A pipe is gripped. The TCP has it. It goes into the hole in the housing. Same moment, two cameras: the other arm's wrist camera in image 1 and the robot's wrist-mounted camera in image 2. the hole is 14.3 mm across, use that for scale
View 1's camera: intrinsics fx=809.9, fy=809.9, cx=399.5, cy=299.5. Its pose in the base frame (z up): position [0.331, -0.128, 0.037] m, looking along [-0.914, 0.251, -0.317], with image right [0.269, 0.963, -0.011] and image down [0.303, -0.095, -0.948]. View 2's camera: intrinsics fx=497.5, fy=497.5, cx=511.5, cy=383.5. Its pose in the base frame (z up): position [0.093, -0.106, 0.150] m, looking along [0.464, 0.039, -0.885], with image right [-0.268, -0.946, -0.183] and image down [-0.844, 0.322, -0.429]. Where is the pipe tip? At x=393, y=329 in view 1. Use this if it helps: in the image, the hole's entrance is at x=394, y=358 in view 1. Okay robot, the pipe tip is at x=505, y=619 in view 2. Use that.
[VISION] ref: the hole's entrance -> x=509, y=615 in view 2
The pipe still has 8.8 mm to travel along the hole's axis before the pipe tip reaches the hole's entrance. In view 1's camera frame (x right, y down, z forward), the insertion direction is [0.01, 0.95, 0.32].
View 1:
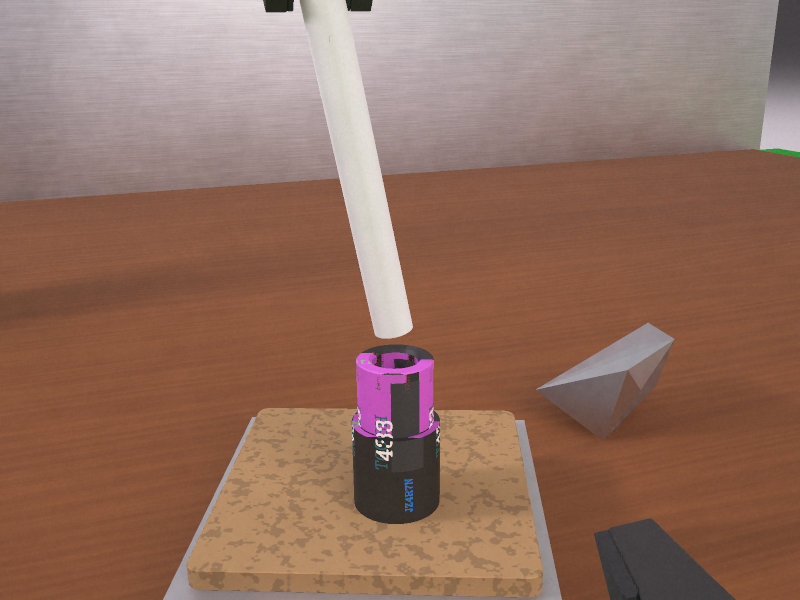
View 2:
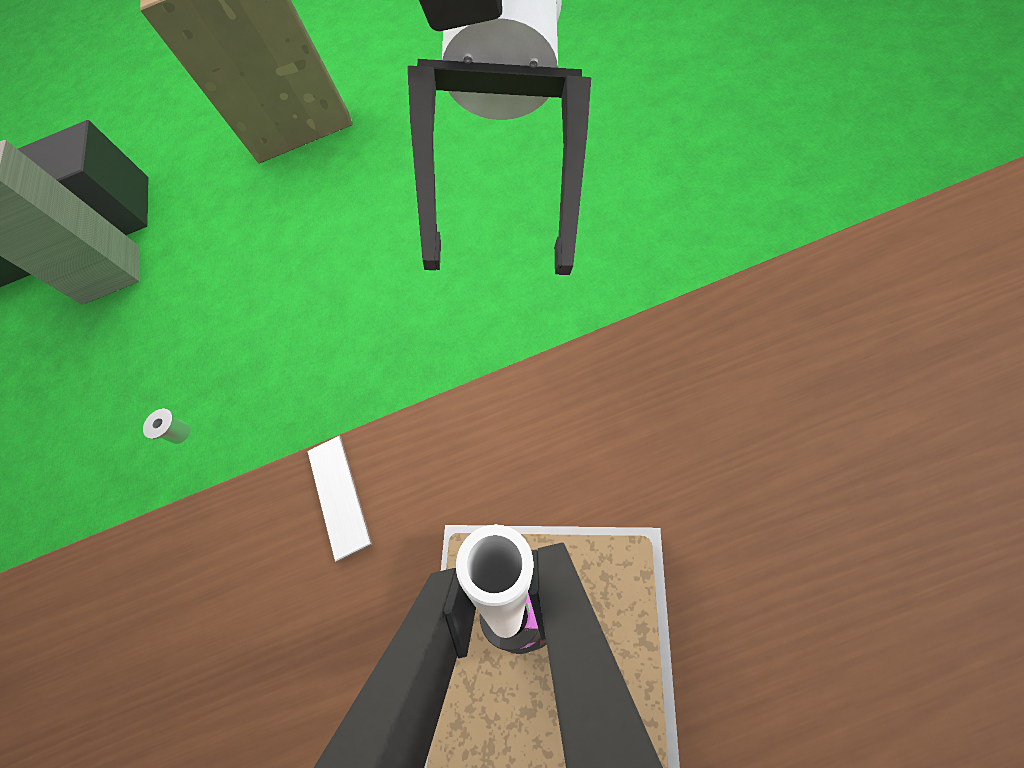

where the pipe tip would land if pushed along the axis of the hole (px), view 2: x=510, y=620
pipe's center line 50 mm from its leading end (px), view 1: x=359, y=172
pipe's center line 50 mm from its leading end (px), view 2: x=503, y=607
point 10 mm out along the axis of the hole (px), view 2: x=504, y=615

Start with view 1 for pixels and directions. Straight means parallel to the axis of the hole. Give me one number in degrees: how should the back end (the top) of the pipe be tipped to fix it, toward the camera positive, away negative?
-3°

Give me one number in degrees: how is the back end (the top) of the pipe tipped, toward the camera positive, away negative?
+3°

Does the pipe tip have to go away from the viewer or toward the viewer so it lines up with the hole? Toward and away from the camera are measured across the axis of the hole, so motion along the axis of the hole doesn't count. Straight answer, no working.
toward

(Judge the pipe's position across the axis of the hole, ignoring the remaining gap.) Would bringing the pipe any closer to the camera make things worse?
No

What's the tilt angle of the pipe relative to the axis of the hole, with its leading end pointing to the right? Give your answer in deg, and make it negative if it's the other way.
10

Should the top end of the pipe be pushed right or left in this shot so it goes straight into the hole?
Right.
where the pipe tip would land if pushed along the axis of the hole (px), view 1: x=394, y=356

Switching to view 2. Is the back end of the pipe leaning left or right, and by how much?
Right, 10°
